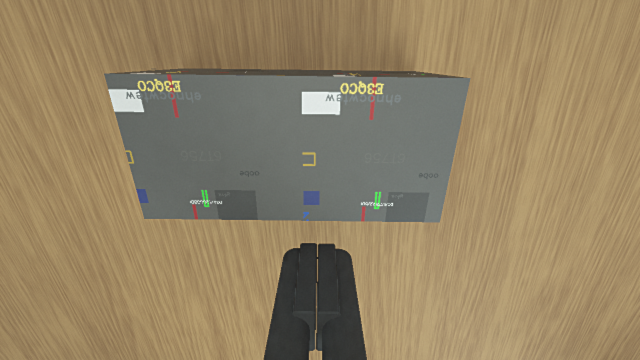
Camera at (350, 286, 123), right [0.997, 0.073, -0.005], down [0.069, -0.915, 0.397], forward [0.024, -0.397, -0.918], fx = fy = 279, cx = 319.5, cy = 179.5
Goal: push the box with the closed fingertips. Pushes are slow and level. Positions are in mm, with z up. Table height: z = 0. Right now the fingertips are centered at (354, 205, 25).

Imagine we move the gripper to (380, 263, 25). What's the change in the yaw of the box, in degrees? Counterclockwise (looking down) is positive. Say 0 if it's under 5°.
32

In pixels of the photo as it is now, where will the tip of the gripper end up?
(400, 134)

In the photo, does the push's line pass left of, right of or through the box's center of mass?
Right of it

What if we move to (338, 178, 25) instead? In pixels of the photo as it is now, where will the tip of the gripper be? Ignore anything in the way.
(278, 303)

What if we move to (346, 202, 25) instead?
(299, 264)

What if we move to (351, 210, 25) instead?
(310, 250)

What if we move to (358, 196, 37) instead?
(323, 297)

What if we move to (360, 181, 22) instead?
(327, 296)
